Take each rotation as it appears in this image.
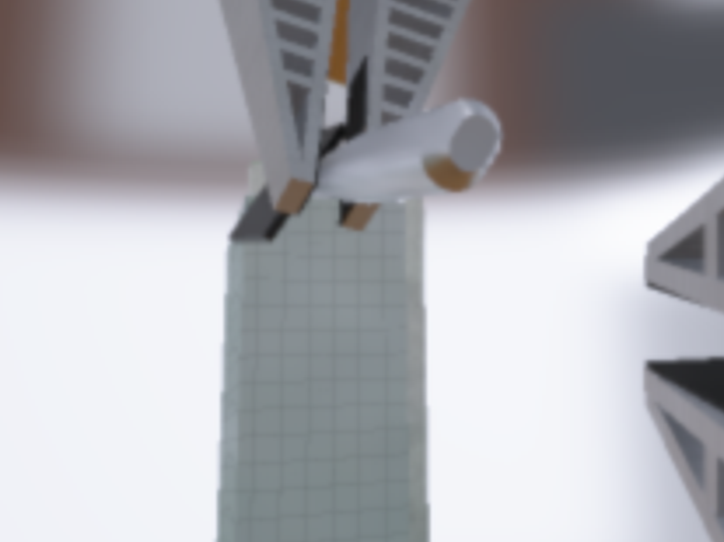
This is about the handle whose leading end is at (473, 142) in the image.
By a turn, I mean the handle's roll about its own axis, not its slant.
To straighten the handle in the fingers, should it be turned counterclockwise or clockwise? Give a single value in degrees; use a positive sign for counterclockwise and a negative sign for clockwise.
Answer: 20

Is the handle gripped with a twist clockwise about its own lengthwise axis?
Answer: Yes
